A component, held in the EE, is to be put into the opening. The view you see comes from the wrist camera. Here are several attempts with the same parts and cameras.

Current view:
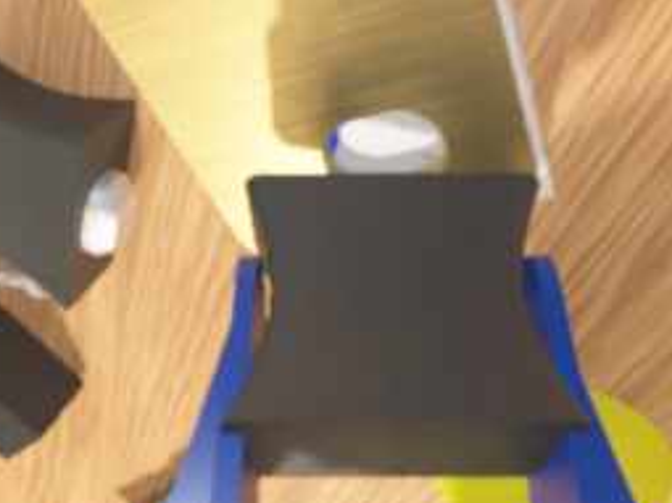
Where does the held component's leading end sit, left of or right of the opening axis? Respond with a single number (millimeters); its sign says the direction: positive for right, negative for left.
2

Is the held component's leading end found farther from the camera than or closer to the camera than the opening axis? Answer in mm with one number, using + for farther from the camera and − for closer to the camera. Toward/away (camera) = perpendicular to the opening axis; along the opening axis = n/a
2

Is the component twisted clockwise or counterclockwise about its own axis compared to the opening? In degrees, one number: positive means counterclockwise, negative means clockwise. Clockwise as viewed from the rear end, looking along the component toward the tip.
-24

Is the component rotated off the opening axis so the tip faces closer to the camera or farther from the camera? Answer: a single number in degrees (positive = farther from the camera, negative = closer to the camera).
-6

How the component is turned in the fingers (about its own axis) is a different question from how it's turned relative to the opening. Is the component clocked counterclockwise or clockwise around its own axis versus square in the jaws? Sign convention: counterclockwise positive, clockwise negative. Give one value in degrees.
0

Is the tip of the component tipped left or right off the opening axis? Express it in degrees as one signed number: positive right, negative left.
-11
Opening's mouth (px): [383, 156]
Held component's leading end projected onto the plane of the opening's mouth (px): [392, 166]

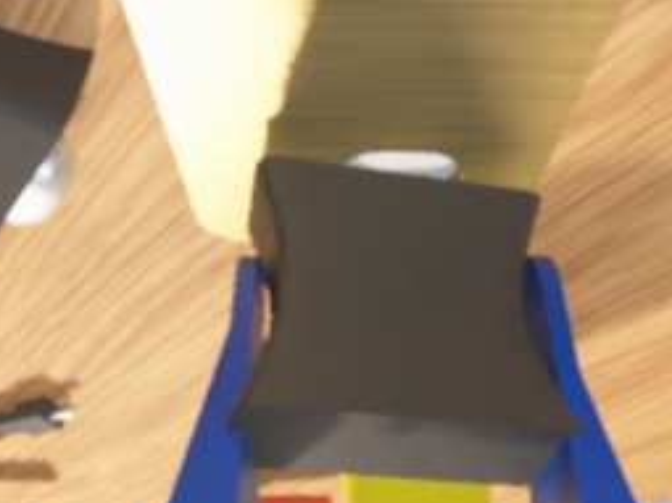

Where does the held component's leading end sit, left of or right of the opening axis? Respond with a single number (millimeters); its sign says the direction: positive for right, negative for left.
-2

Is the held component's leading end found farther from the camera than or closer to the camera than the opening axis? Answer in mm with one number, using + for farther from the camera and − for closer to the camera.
1

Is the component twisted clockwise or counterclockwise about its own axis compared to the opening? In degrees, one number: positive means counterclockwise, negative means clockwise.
-11

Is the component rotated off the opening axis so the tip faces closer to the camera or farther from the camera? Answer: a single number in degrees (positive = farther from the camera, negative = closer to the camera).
9

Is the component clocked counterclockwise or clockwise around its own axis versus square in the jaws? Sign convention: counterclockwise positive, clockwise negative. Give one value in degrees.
-11

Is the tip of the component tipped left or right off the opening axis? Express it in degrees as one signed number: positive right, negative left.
-1
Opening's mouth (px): [397, 183]
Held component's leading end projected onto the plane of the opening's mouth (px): [388, 185]

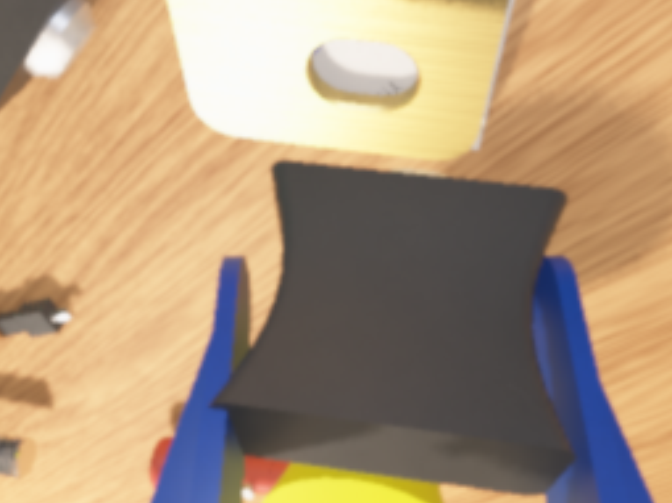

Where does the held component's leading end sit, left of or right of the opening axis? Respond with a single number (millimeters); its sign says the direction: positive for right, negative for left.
14

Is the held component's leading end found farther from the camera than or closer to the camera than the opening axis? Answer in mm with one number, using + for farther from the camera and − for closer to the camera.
-1

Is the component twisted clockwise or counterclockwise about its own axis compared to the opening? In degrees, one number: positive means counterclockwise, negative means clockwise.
0

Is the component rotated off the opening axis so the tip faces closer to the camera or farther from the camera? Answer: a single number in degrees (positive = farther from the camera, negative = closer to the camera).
-2

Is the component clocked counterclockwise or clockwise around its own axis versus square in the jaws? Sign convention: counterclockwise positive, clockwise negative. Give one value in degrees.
1

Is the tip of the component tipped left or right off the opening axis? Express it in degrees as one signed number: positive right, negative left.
-1
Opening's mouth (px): [362, 77]
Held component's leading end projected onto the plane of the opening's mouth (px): [430, 84]

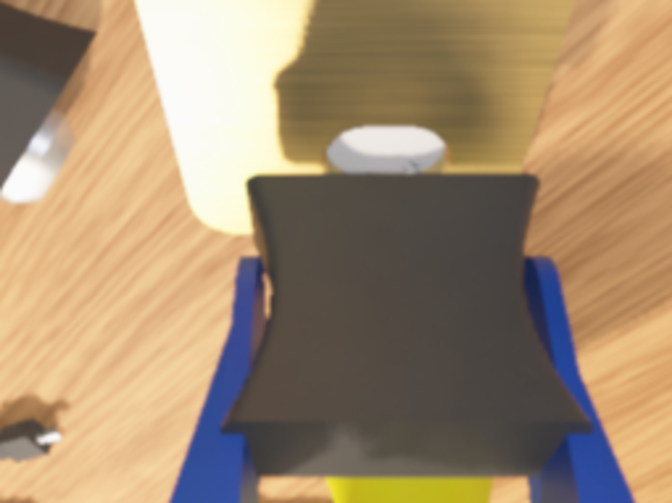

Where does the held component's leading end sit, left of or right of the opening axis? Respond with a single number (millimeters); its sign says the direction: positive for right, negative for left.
0

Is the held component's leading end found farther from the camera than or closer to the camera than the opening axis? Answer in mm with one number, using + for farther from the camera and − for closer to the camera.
0

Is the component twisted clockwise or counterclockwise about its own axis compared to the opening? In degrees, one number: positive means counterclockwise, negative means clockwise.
0

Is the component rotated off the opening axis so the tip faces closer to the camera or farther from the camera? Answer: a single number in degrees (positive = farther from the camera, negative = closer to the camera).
0

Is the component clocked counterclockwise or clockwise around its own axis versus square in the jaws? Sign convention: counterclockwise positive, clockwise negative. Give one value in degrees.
0

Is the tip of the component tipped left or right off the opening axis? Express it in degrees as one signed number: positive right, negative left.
0
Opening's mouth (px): [386, 163]
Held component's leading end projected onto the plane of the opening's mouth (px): [386, 163]

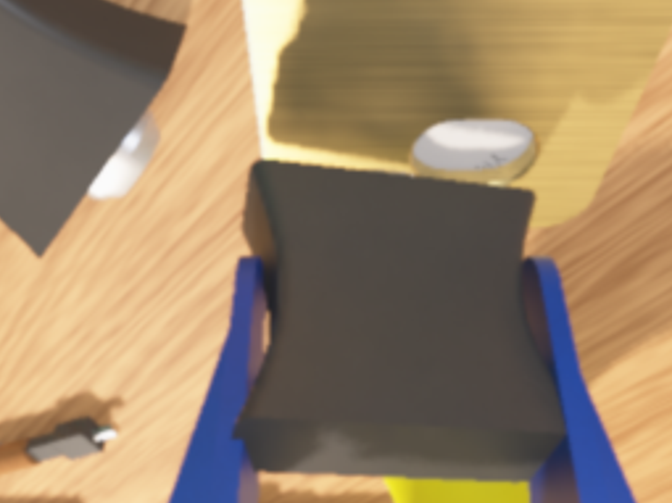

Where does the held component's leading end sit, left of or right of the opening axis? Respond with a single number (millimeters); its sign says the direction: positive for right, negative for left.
-17

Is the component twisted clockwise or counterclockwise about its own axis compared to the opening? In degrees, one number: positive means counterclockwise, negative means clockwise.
-11

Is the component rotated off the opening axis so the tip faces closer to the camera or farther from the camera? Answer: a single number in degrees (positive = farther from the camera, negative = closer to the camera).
-1

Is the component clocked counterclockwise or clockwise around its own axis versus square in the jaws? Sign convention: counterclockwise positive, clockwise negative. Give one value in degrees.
-11

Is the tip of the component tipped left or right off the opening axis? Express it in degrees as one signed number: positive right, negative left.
-1
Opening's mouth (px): [473, 156]
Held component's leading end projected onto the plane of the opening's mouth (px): [381, 161]

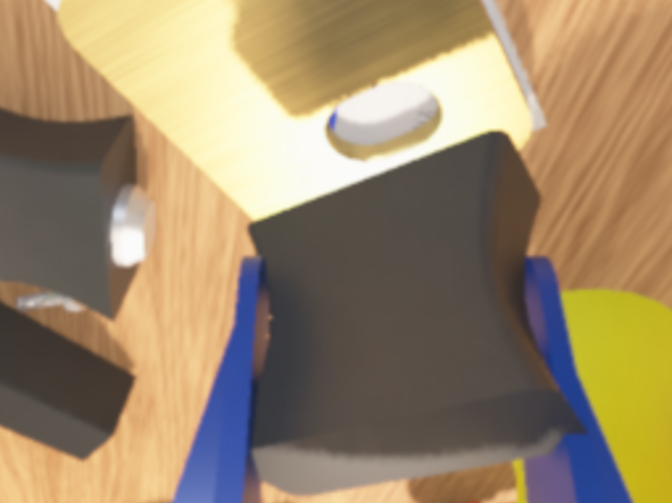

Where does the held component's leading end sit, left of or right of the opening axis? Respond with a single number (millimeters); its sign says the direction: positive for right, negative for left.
0

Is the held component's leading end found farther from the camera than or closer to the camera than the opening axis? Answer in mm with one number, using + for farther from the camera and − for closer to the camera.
0

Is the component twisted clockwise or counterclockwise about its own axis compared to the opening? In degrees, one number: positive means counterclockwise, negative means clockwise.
0

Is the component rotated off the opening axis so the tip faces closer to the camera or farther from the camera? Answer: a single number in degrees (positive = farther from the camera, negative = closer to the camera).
0

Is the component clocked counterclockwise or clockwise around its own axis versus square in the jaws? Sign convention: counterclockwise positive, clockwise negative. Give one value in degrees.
30

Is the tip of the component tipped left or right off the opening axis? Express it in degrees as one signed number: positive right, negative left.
0
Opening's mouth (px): [382, 124]
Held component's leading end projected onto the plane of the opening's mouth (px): [384, 123]

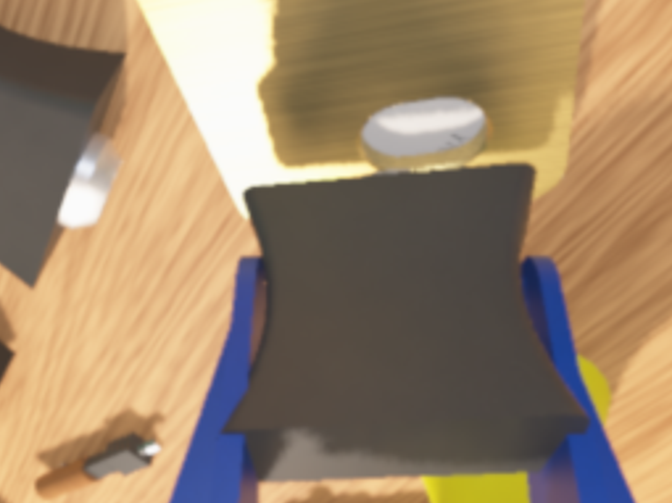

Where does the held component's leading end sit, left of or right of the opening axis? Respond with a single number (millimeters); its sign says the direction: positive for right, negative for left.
-7

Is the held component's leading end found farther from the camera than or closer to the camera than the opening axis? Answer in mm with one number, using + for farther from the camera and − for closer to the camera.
5

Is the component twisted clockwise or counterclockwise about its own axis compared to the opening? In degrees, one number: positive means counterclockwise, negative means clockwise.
-4

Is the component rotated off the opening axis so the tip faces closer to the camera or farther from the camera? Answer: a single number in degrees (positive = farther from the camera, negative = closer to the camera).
0

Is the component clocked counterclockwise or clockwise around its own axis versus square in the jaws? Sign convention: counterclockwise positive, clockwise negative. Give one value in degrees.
7

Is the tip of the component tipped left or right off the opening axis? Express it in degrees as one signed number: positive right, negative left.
0
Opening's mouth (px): [424, 139]
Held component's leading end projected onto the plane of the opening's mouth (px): [385, 161]
